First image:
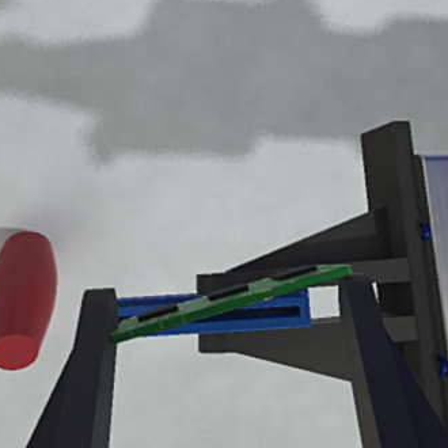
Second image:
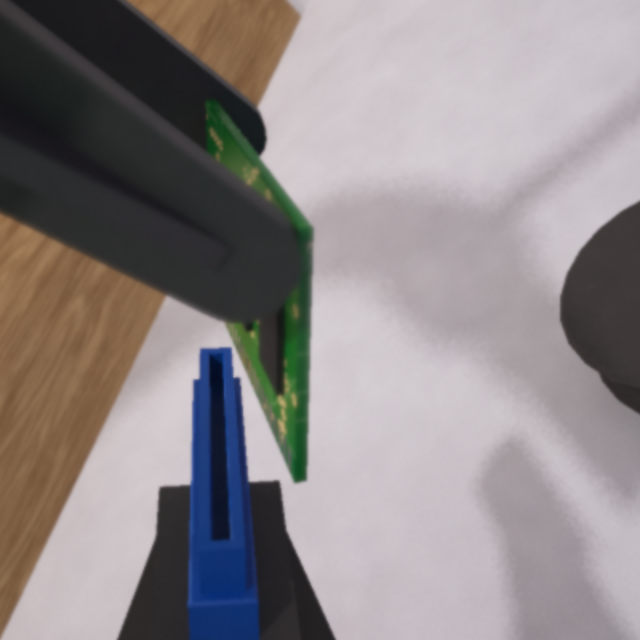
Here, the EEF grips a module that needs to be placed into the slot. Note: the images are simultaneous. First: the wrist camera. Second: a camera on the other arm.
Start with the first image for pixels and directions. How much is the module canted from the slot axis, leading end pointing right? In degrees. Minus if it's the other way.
-4.4
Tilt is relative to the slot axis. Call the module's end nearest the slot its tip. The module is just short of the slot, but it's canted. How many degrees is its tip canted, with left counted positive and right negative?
+4.4°
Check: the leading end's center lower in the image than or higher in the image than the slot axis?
Higher
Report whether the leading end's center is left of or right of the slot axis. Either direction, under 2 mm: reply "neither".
Right
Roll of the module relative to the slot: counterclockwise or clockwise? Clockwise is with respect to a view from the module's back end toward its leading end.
Counterclockwise
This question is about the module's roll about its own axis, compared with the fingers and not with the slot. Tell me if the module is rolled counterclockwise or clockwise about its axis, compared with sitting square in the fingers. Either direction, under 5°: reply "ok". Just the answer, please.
Counterclockwise
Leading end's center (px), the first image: x=221, y=295
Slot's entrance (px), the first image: x=205, y=316
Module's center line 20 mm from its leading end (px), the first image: x=228, y=299
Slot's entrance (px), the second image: x=218, y=429
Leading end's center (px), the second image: x=251, y=373
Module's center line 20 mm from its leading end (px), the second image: x=250, y=249
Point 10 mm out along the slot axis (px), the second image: x=216, y=372
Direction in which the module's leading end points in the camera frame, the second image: [0.00, 0.91, 0.41]
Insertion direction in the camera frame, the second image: [0.01, 0.94, 0.34]
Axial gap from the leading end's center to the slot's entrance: 12.2 mm
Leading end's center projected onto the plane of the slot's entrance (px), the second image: x=252, y=445
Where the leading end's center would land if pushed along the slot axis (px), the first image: x=222, y=292
